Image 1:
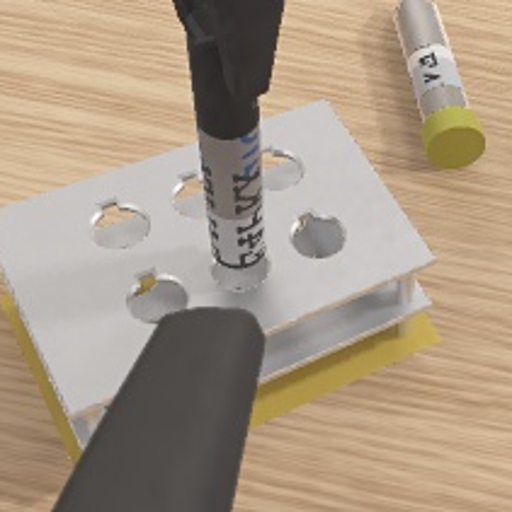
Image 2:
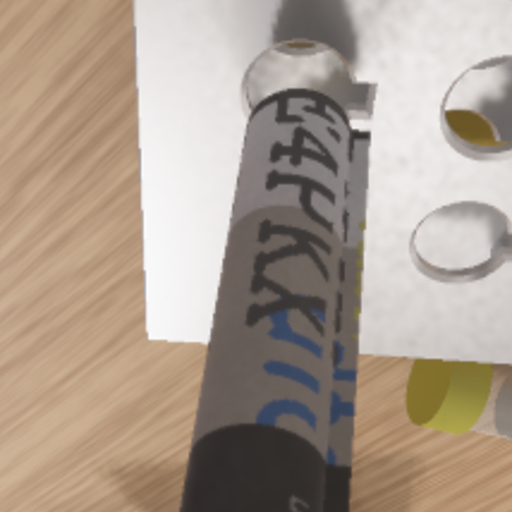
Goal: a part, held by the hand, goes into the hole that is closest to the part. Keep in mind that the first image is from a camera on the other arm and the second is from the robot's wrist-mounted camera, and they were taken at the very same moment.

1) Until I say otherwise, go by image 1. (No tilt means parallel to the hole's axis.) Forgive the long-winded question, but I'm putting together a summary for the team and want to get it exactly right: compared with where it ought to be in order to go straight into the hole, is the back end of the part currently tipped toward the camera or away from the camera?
Toward
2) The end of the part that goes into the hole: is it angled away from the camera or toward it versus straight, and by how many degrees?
Away from the camera, 3°
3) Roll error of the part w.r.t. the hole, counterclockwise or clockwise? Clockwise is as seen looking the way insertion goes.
counterclockwise
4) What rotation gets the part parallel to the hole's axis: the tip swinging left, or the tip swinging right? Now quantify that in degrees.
right, 1 degree
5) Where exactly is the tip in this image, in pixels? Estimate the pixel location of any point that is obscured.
(239, 246)
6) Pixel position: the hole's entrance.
(241, 266)
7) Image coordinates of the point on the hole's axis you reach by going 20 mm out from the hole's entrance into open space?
(235, 218)
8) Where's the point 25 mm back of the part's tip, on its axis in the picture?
(234, 187)
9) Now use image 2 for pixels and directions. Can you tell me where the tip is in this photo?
(298, 137)
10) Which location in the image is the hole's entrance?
(299, 96)
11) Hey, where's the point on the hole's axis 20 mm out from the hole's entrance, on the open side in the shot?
(296, 199)
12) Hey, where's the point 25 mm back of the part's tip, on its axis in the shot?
(281, 279)
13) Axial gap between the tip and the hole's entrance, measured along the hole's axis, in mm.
8 mm
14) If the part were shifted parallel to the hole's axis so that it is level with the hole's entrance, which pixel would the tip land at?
(299, 97)
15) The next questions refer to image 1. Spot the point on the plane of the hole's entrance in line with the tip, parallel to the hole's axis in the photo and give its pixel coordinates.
(241, 266)
